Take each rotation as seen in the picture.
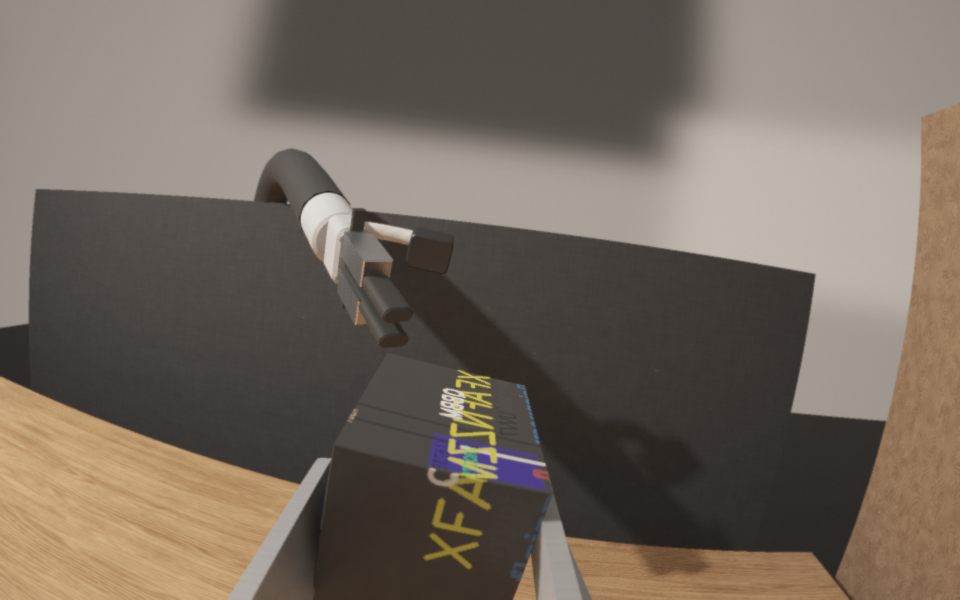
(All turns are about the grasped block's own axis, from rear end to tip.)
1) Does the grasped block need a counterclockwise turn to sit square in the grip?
yes
